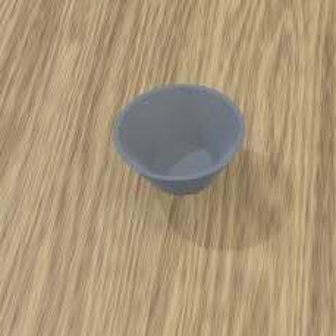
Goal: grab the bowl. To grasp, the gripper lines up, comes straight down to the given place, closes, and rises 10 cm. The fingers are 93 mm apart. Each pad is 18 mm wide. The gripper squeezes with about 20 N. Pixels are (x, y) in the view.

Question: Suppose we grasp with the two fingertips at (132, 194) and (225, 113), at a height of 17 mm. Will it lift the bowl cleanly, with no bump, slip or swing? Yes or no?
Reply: Yes
